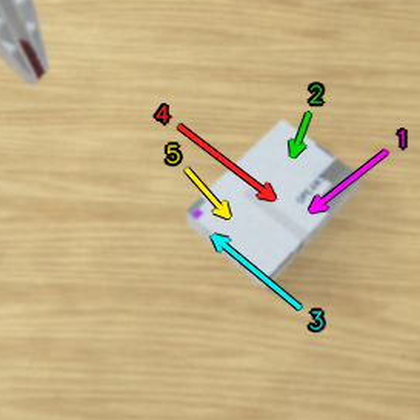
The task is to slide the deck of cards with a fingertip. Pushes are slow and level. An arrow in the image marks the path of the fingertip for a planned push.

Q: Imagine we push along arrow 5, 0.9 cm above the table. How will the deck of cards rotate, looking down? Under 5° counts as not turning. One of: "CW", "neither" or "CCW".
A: CCW
